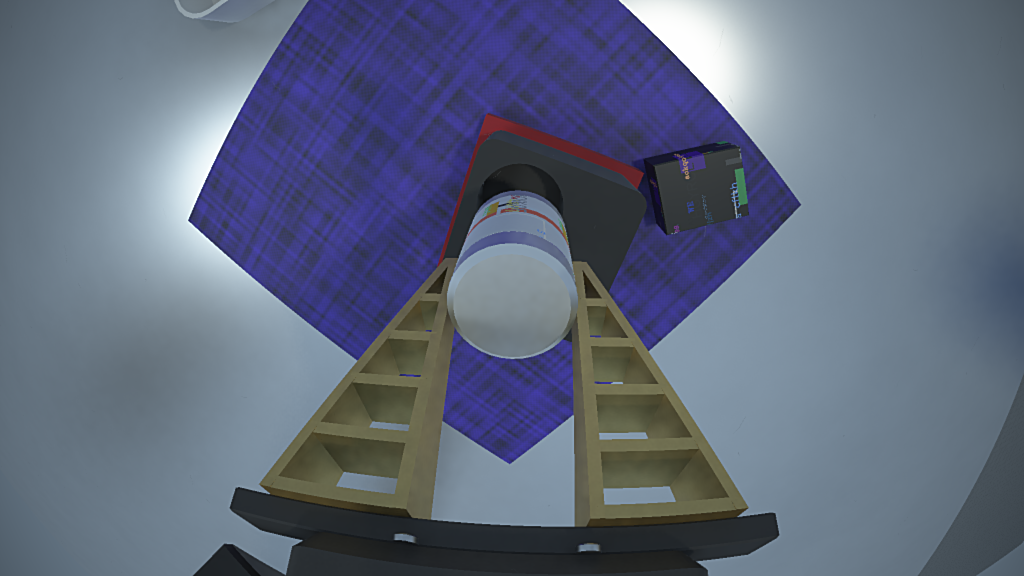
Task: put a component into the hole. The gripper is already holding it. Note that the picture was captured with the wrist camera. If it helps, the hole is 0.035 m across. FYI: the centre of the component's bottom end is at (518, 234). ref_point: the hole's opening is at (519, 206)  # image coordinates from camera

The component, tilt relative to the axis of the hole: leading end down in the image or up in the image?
up
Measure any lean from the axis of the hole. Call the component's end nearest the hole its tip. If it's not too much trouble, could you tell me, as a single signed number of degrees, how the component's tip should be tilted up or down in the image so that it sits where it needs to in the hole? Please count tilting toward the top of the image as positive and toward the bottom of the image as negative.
-3°
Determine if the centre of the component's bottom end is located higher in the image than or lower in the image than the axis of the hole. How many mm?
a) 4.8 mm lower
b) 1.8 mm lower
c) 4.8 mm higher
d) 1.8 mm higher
a
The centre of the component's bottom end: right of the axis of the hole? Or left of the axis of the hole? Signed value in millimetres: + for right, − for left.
0.1
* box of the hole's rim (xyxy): [476, 163, 563, 247]
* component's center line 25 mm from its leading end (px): (515, 262)
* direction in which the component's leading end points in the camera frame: [0.04, -0.45, 0.89]
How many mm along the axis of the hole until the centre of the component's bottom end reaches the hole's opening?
Hard to tell when looking along the axis: probably 13 to 33 mm. A side view would settle it.
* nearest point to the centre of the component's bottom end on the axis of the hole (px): (518, 222)
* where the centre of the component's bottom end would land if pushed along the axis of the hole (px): (520, 218)
